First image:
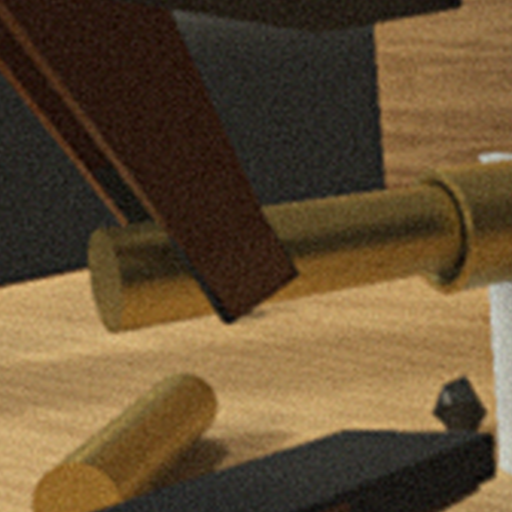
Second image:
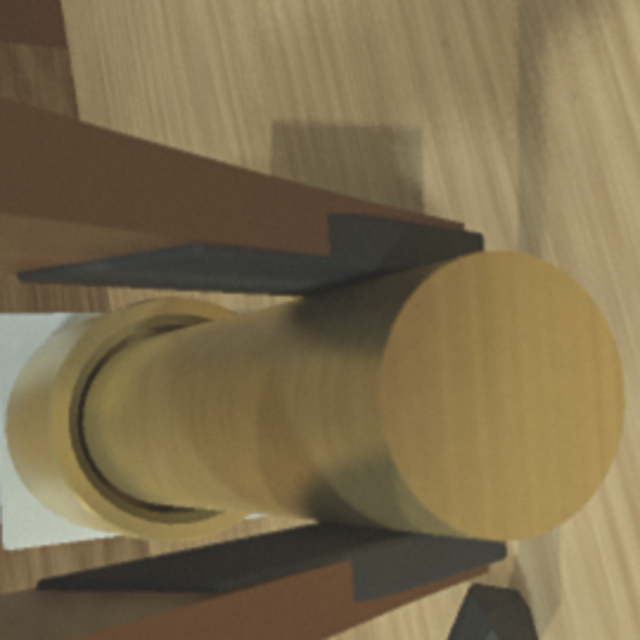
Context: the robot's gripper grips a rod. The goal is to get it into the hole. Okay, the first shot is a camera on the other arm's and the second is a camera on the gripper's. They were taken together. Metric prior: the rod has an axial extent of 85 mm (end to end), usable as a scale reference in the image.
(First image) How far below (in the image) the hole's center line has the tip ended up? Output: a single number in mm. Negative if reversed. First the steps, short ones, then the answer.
Tip at [436, 228], hole at [437, 232]
Gap along the axis ≈ 0.2 mm
Pushed straight in, it lands at [437, 227]
Its miss has a component of 4.1 px up in the image
Scale that way ≈ 3.79 px/mm
Offset = 4.1 / 3.79 = 1.1 mm
Final answer: -1.1
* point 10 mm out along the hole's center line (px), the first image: [404, 237]
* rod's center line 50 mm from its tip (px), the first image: [256, 257]
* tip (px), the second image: [173, 419]
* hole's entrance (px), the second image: [181, 418]
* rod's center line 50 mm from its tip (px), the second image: [328, 407]
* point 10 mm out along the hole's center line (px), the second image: [206, 416]
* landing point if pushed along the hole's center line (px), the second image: [173, 419]
